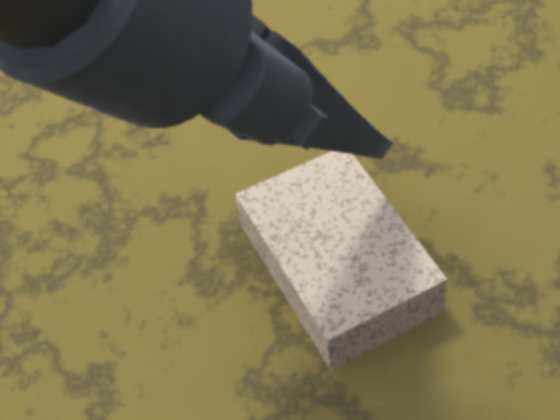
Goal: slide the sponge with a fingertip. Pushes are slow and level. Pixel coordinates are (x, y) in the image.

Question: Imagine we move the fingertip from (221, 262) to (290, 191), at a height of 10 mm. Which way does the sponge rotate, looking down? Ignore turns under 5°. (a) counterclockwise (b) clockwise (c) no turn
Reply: b
